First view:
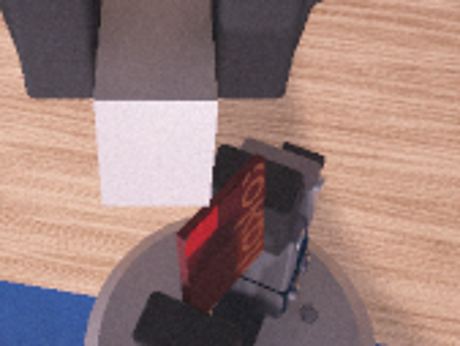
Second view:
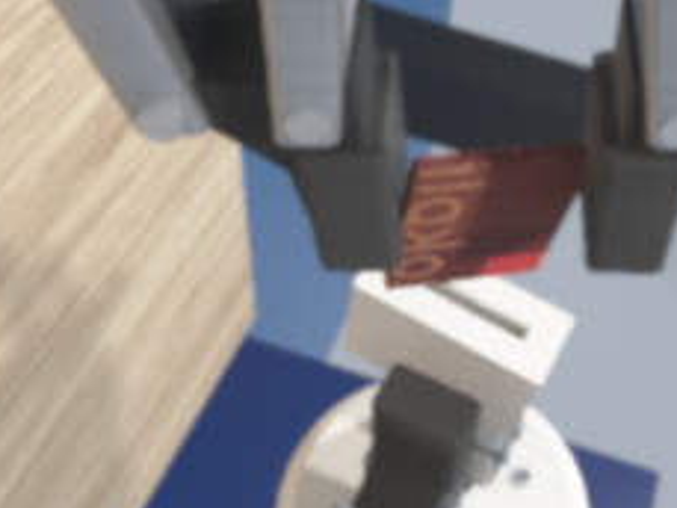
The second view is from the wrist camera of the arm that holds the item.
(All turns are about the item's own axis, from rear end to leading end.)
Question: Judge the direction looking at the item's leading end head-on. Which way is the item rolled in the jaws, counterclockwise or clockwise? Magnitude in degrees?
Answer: 15° clockwise
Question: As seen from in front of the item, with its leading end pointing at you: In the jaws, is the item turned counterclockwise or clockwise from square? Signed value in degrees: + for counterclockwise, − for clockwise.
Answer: -15
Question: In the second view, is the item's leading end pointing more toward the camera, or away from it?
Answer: Away
